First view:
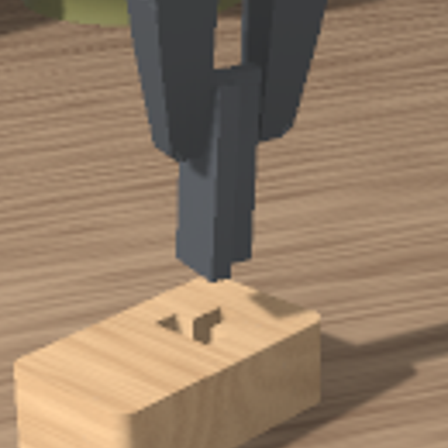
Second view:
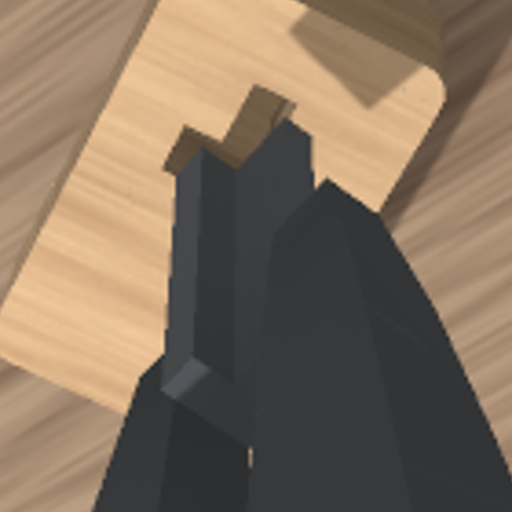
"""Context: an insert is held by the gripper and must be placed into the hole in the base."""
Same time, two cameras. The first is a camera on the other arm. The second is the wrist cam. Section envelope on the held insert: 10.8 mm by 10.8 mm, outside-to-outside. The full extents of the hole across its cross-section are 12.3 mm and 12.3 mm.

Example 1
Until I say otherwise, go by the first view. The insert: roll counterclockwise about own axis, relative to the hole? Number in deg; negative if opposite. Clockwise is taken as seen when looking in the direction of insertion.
-12
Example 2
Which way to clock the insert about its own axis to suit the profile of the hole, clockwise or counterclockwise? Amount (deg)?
counterclockwise, 12 deg
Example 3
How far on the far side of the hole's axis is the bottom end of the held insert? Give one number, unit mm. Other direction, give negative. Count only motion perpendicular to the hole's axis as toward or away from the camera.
2
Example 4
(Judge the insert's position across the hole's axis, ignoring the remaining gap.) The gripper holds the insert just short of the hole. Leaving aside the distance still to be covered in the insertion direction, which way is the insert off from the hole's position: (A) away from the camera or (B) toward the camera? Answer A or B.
A
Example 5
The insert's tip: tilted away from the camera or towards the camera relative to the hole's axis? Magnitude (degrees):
away, 3 deg
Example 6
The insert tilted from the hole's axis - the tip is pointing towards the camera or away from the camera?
away
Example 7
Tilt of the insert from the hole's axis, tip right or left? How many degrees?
left, 3 deg
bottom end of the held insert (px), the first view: [220, 263]
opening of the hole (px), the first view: [205, 322]
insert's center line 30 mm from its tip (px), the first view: [227, 97]
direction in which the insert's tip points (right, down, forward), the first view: [-0.02, 0.88, 0.47]
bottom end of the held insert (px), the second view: [260, 167]
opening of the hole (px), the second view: [246, 146]
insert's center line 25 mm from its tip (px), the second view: [261, 315]
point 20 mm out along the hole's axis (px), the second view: [229, 245]
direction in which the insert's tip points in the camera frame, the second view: [0.00, -0.52, 0.85]
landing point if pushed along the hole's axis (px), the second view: [267, 121]
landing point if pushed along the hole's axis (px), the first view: [221, 316]
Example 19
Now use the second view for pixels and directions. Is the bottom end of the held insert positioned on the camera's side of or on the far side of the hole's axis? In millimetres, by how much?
camera's side, 3 mm
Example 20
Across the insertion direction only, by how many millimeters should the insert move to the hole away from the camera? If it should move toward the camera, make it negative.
+3 mm
